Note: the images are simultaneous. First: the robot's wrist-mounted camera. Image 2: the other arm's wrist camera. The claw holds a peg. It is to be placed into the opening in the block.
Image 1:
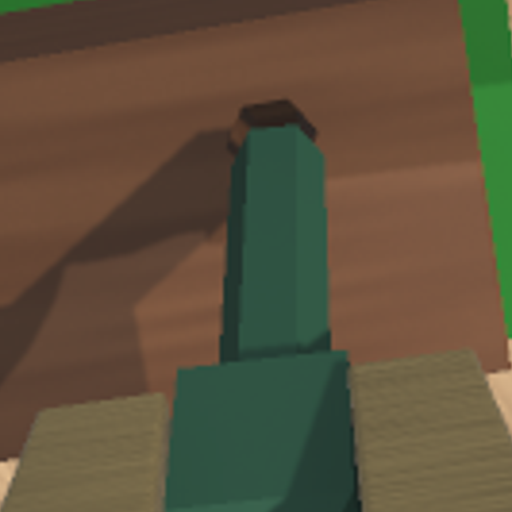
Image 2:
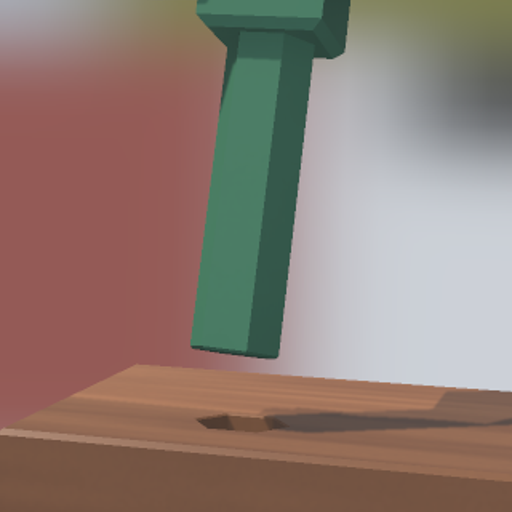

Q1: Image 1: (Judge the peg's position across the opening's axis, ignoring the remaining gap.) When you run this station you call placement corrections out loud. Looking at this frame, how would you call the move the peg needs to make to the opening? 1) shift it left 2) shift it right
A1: 1
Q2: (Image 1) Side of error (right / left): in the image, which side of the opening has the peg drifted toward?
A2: Right
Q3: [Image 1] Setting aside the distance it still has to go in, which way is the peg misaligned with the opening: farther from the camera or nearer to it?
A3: Nearer
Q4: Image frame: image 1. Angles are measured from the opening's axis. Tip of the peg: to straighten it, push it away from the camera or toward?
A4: Away
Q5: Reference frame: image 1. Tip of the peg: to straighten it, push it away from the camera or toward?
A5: Away
